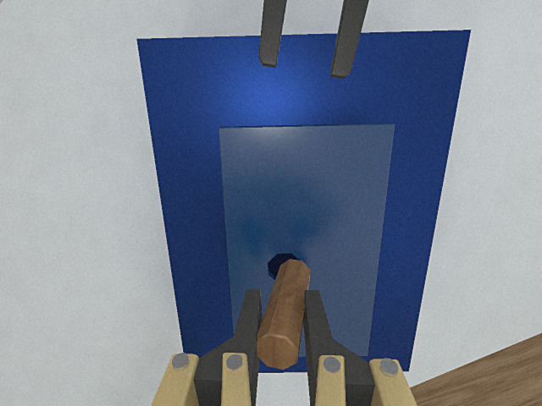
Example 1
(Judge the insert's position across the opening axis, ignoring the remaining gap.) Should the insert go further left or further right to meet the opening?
left

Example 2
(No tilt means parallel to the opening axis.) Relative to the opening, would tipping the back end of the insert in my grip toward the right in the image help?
Yes

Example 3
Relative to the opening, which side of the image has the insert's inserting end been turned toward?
Right

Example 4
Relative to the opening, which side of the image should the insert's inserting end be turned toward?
Left
